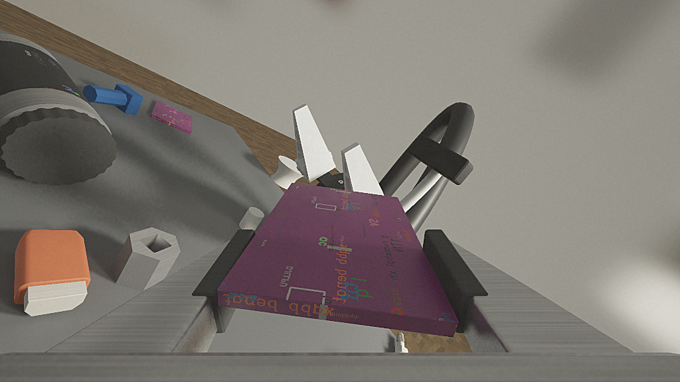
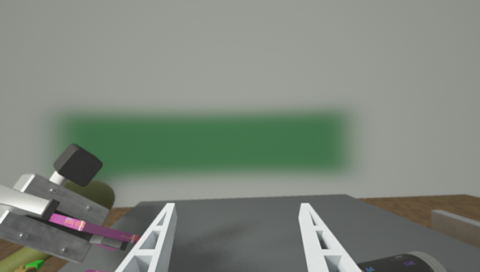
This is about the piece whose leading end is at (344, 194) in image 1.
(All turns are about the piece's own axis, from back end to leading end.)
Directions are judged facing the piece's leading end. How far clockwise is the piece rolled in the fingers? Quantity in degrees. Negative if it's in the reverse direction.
-8

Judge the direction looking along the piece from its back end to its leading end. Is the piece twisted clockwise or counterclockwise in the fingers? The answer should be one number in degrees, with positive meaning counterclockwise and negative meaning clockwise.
-8

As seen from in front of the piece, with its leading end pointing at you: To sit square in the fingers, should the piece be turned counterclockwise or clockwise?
clockwise

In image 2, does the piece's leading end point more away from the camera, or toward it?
toward
